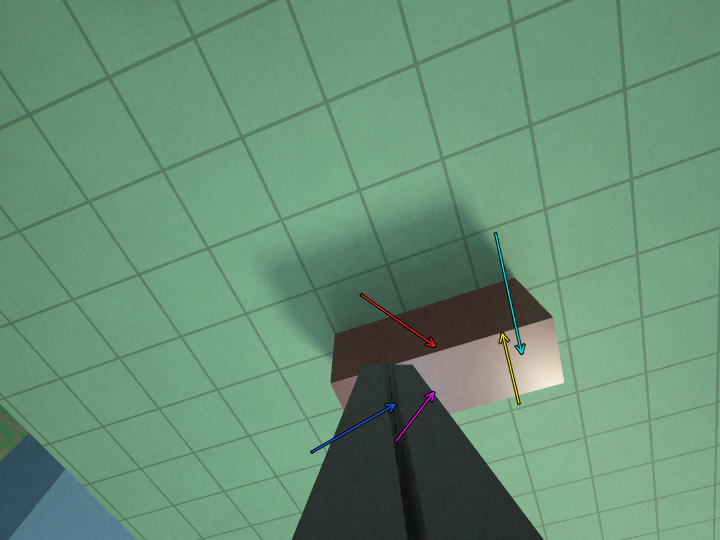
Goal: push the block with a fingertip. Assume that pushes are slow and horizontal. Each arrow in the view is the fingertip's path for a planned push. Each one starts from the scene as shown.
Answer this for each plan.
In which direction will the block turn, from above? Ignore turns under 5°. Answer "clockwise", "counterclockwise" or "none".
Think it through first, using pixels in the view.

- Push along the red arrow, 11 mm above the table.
Center of mass: (438, 356)
Path: (361, 294) to (434, 345)
Looking along the push, its line passes 1 mm right of the center of mass.
The fingertip meets that side 32° from head-on, so it slides along it, and the force ends up right of the center of mass.
That turns it counterclockwise.
Answer: counterclockwise

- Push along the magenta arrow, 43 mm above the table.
Center of mass: (438, 356)
Path: (395, 441) to (433, 392)
Looking along the push, its line passes 1 mm right of the center of mass.
The fingertip meets that side 48° from head-on, so it slides along it, and the force ends up left of the center of mass.
That turns it clockwise.
Answer: clockwise

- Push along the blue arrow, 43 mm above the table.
Center of mass: (438, 356)
Path: (311, 452) to (394, 404)
The line of the push goes through the center of mass.
That leaves almost no lever to turn it.
Answer: none
